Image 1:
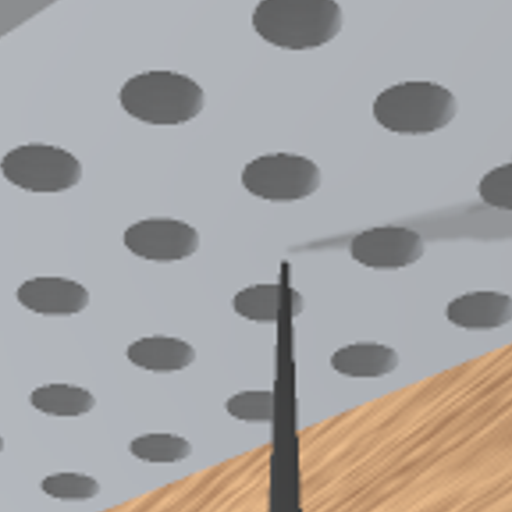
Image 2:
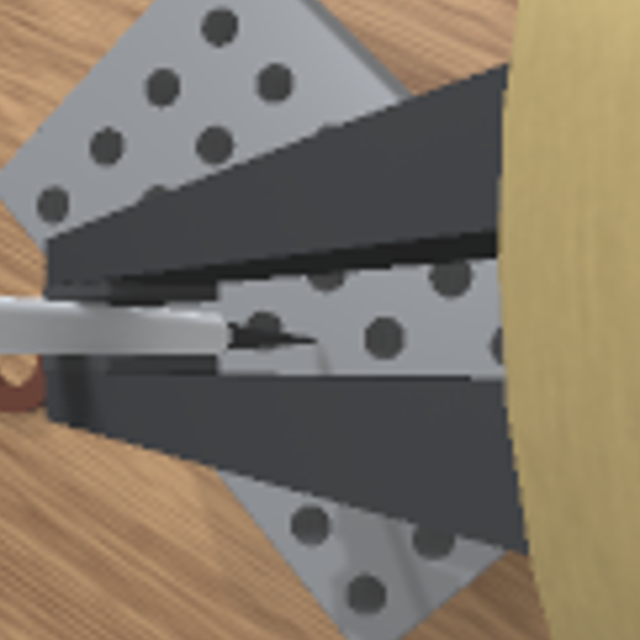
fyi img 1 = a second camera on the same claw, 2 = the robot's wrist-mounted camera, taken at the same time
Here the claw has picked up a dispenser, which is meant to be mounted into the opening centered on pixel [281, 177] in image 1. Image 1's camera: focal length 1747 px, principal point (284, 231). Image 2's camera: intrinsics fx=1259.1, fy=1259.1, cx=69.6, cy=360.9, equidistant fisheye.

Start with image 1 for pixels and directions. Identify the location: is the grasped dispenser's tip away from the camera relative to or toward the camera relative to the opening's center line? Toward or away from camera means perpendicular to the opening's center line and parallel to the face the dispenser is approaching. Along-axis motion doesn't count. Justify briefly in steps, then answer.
Image 1: tip at (284, 263), opening at (281, 177)
Image 2: tip at (314, 340), opening at (384, 338)
Let g be the gap along the axis, d the offset away from image 1's camera, and s the offset to the right in image 1
s ≈ 0.4 mm
In image 1 it looks 10.2 mm out along the axis: 0.81 g + 0.59 d = 10.2
In image 2 it looks 14.7 mm out along the axis: 0.26 g + 0.96 d - 0.07 s = 14.7
Solving: g = 1.8 mm, d = 14.9 mm
Final answer: Away

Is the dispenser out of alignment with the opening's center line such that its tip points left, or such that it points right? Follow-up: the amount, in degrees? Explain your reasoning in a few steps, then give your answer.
Tip at (284, 263)
20 mm back along its center line: (284, 413)
If it were straight, that would be at (284, 413)
The difference has a component of 0.1 px right
At about 8.93 px/mm, that's 0.1 / 8.93 = 0.0 mm
Its tail end leans asin(0.0 / 20) = 0° that way
Final answer: 0°

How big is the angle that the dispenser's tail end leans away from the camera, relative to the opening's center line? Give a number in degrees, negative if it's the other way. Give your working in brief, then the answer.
If it were straight, the dispenser would be seen about 57° from end-on
It's seen about 57° from end-on
Its tail end leans 57 - 57 = 0°
Final answer: 0
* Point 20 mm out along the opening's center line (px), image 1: (281, 331)
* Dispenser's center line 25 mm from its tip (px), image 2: (272, 338)
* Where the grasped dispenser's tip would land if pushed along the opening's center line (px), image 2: (316, 340)
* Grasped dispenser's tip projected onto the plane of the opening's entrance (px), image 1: (284, 250)
